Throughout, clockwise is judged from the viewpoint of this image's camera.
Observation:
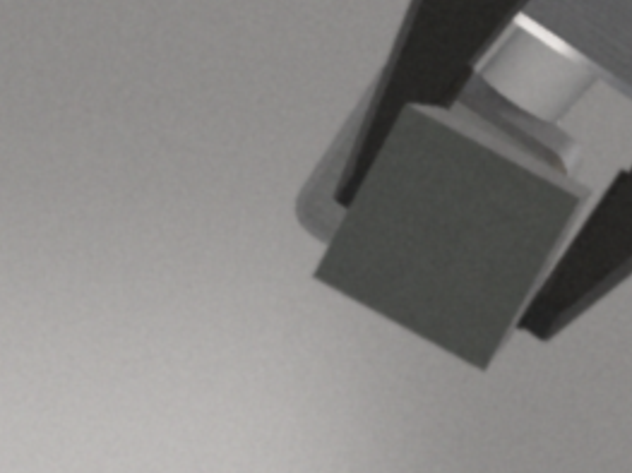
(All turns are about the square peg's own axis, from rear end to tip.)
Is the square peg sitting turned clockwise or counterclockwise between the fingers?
Counterclockwise
